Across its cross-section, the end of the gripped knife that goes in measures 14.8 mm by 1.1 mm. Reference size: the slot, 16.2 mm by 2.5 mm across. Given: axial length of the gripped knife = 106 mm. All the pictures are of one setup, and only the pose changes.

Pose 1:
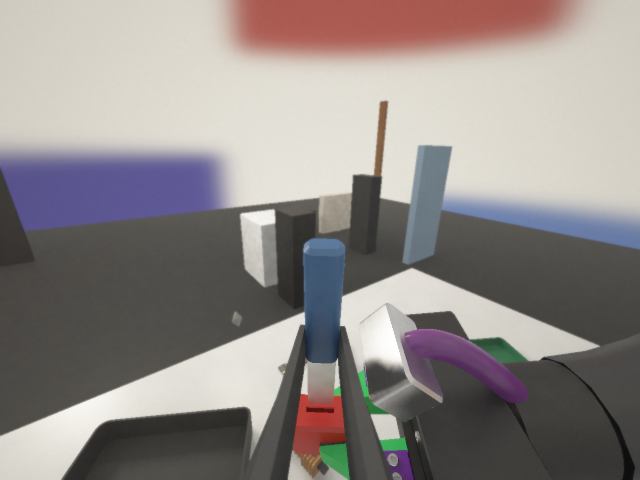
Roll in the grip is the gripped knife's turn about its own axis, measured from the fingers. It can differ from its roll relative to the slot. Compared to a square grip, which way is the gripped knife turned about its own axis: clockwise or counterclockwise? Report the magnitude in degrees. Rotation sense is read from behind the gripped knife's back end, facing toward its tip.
0 degrees
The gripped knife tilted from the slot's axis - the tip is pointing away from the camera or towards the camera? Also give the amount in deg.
0 degrees
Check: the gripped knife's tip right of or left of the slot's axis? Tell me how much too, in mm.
0 mm
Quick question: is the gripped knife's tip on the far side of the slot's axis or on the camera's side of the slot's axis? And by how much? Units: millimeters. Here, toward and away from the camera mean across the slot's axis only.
0 mm
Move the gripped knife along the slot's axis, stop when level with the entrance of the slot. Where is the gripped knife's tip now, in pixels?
[320, 409]

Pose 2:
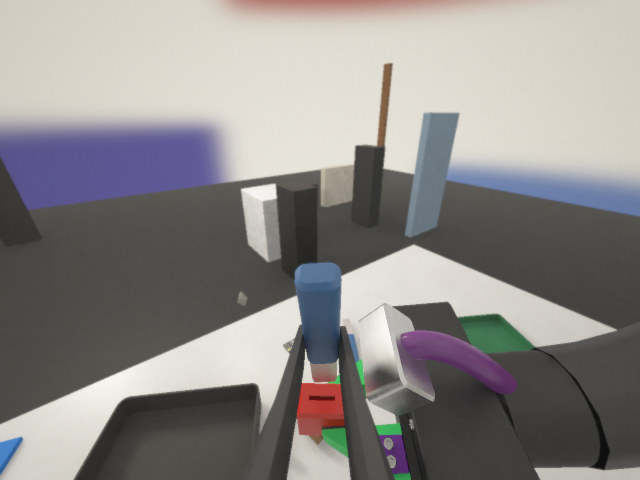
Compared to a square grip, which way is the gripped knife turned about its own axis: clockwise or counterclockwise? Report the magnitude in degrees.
4 degrees counterclockwise
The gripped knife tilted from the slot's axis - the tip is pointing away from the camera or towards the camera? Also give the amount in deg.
9 degrees away
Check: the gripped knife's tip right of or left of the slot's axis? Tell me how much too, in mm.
2 mm right
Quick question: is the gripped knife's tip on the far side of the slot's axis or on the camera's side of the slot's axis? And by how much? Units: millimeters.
4 mm to the far side
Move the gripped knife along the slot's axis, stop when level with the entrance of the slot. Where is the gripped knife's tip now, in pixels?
[324, 392]

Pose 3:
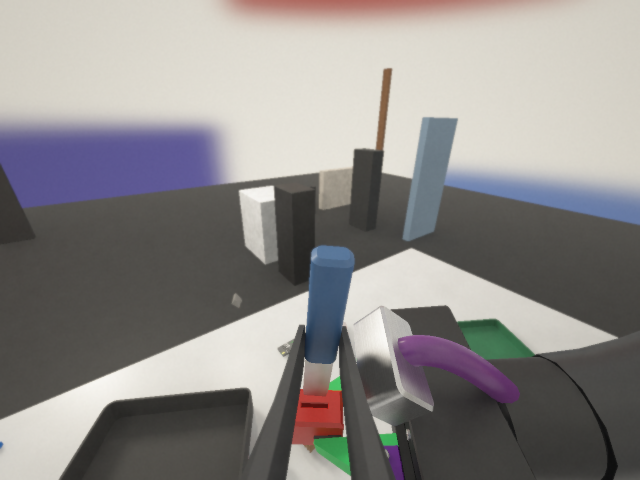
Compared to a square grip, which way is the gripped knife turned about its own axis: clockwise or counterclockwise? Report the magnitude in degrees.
0 degrees
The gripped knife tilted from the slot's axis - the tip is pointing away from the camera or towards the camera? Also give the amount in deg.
0 degrees
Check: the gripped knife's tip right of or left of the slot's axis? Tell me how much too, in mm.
0 mm
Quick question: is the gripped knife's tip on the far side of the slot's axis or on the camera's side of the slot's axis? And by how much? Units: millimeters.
2 mm to the far side
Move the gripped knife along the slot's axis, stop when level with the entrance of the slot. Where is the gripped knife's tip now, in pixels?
[314, 401]

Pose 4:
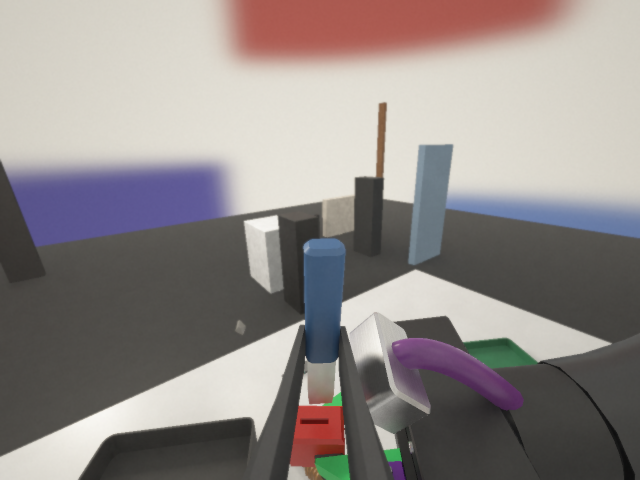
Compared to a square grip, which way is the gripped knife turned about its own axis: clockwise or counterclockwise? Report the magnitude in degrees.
5 degrees counterclockwise
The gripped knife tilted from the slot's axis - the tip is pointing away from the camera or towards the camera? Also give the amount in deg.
1 degree away
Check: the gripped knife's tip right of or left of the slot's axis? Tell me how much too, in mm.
4 mm right
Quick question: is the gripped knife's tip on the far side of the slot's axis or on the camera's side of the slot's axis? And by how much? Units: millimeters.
3 mm to the far side
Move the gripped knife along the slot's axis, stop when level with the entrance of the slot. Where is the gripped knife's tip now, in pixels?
[321, 415]

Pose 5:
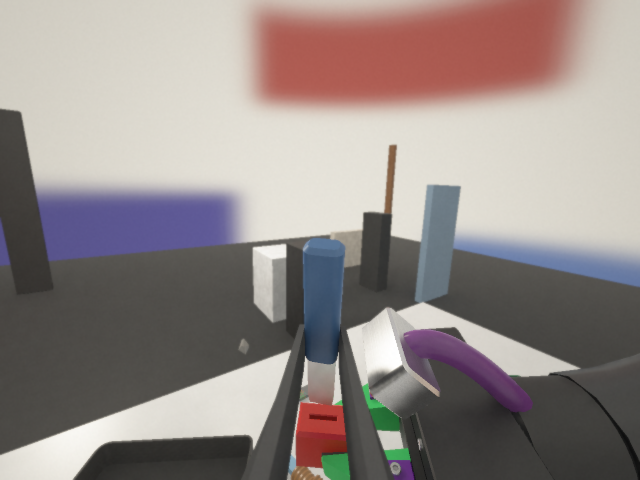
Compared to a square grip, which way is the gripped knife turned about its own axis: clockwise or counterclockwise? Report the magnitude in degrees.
9 degrees clockwise
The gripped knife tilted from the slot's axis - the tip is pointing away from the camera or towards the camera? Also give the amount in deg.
8 degrees away
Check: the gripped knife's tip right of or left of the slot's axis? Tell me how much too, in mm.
2 mm left
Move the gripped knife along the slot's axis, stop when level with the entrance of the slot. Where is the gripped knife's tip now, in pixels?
[320, 417]

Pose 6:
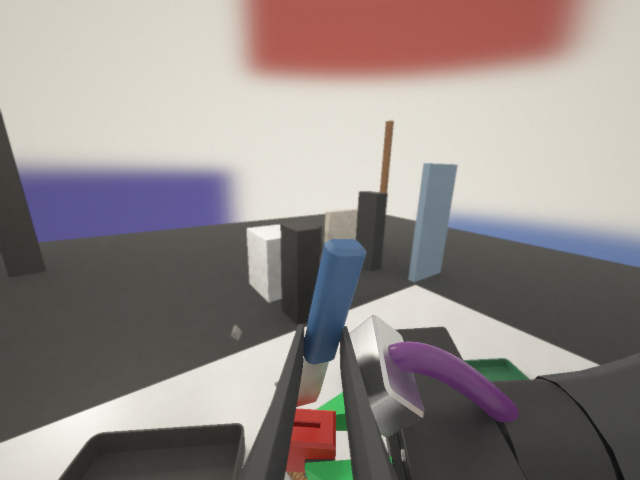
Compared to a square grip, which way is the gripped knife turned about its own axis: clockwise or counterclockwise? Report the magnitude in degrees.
22 degrees counterclockwise
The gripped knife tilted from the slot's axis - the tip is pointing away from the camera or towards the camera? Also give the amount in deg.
3 degrees away
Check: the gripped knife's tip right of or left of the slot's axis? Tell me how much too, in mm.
1 mm left
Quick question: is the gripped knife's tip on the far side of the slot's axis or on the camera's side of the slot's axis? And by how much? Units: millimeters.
4 mm to the far side
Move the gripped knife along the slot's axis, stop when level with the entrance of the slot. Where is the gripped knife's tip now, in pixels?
[305, 418]
